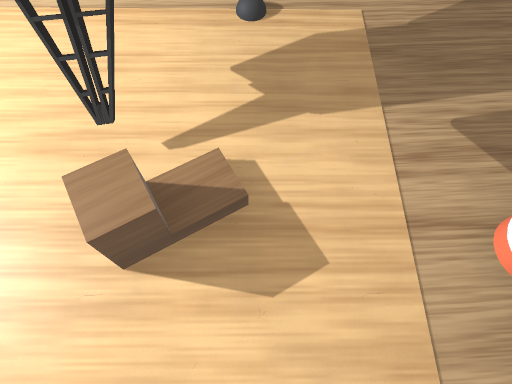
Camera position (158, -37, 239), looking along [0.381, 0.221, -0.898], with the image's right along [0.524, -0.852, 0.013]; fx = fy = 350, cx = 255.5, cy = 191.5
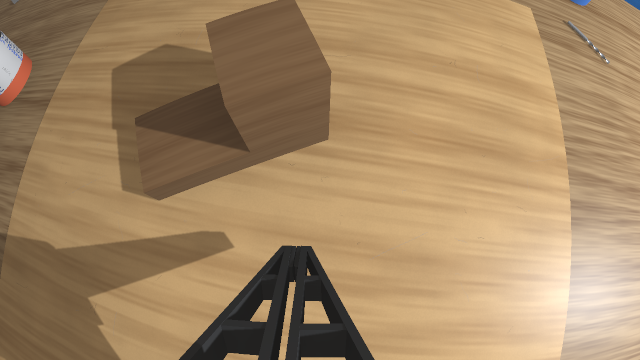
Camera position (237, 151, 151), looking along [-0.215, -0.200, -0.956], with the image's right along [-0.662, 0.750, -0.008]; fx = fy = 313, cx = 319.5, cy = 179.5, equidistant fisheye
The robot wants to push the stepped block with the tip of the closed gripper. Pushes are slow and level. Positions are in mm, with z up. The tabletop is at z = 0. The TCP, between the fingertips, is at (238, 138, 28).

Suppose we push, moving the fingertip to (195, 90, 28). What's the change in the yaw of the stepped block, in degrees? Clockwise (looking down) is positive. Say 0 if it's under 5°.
-13
